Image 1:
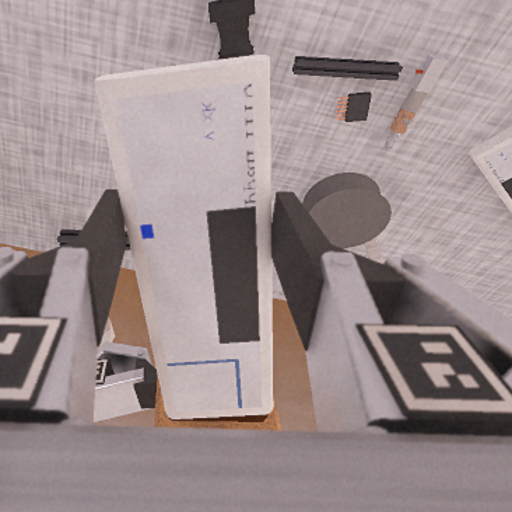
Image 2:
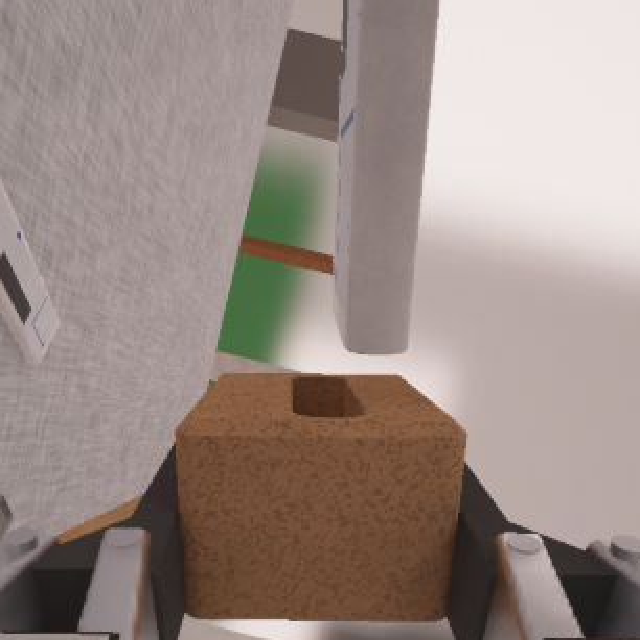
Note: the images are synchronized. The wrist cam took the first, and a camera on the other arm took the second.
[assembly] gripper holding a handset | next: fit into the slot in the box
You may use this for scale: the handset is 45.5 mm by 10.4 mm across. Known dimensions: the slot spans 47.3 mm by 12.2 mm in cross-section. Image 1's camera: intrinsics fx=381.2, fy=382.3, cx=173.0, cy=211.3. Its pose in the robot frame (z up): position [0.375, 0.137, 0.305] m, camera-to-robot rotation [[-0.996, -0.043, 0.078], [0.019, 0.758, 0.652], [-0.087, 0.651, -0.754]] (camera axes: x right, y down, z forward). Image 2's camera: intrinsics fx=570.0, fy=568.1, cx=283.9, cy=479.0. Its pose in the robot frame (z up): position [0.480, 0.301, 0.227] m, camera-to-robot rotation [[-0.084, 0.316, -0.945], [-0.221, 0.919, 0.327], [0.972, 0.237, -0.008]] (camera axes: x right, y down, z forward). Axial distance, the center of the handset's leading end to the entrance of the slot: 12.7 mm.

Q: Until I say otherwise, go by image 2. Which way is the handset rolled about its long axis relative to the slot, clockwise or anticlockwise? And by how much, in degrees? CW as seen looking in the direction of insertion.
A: 0.6° clockwise
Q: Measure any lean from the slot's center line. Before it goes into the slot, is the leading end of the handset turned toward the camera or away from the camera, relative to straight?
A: away
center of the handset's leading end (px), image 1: [218, 405]
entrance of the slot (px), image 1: [215, 408]
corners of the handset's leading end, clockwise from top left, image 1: [166, 397], [270, 391], [275, 414], [165, 420]
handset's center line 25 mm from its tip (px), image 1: [214, 365]
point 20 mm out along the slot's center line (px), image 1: [218, 379]
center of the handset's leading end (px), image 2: [364, 327]
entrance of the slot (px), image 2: [323, 392]
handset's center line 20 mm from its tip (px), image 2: [370, 213]
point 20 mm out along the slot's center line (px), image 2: [326, 287]
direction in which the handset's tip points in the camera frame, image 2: [0.00, 0.90, 0.44]
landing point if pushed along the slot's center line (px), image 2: [360, 392]
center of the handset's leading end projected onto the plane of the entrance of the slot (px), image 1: [217, 424]
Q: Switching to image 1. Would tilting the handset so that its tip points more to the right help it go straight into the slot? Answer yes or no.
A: no
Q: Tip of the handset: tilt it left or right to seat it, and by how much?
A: Left by 7.3°
